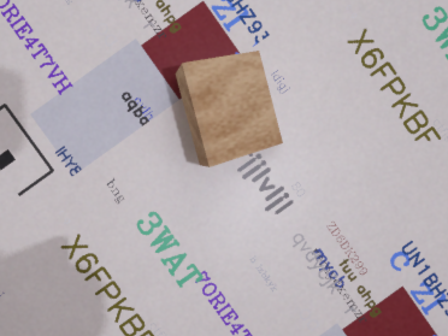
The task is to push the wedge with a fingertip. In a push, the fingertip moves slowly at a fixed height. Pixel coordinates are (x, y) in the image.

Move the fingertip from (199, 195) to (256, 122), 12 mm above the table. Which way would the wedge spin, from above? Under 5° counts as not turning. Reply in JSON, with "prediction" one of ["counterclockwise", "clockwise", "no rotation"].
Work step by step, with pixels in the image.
In the image, it goes mostly up.
The center of mass is at (221, 109).
The push's line passes right of the center of mass.
Pushing up, right of the center of mass, turns it counterclockwise.
Answer: {"prediction": "counterclockwise"}
